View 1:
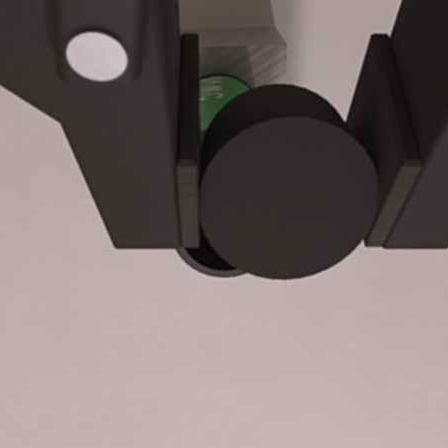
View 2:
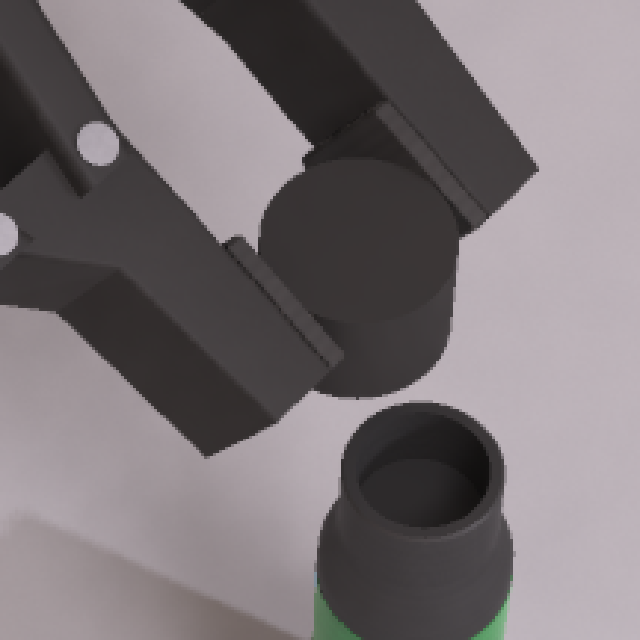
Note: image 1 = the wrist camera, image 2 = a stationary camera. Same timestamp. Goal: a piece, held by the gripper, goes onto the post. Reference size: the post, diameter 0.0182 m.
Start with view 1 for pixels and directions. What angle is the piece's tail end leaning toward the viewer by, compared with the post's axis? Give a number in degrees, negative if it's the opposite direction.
0

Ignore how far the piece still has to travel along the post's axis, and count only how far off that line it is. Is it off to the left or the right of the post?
right

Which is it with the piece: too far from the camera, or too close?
Too close to the camera, 15 mm.

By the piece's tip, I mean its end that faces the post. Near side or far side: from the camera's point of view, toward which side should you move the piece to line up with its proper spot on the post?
Far side
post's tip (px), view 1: (225, 233)
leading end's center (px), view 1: (274, 158)
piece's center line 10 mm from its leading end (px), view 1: (283, 186)
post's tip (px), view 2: (422, 469)
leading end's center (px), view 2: (354, 318)
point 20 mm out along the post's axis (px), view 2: (431, 371)
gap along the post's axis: 7 mm
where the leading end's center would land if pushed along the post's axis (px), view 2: (353, 350)
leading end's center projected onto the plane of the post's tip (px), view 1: (270, 142)

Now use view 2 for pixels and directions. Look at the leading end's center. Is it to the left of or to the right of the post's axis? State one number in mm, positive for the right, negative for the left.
-9

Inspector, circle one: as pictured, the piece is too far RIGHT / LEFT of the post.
Left

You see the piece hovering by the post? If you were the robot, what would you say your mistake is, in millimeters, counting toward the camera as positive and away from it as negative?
-15 mm

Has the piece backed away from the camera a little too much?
Yes
